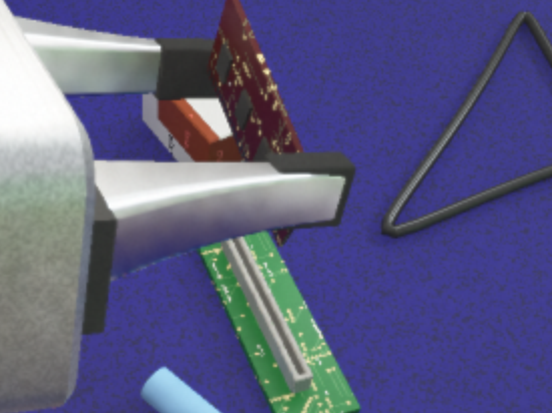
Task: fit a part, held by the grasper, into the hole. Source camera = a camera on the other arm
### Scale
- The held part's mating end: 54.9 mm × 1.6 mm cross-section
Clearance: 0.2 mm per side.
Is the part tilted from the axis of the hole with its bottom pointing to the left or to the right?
Left

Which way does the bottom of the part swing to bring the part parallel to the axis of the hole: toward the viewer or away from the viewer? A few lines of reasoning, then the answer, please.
Bottom at (243, 156)
30 mm back along its center line: (268, 97)
If it were straight, that would be at (256, 64)
The difference has a component of 24.4 px toward the viewer
At about 2.7 px/mm, that's 24.4 / 2.7 = 9.0 mm
Its top leans asin(9.0 / 30) = 17° that way, so its bottom points away from the viewer
Answer: Toward

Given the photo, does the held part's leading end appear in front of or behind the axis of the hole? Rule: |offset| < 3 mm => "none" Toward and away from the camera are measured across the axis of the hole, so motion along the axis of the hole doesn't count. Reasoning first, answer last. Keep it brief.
Bottom at (243, 156), hole at (265, 299)
Gap along the axis ≈ 43.9 mm
Pushed straight in, it lands at (229, 259)
Its miss has a component of 33.0 px away from the viewer
Scale that way ≈ 2.55 px/mm
Offset = 33.0 / 2.55 = 12.9 mm
Answer: Behind

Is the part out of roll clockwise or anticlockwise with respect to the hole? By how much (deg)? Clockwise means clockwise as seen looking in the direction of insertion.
2 deg anticlockwise
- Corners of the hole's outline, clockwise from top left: (229, 234), (235, 233), (304, 371), (298, 373)
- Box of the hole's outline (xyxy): [229, 233, 304, 373]
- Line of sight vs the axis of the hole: 38 deg
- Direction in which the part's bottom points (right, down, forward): [-0.11, 0.29, 0.95]
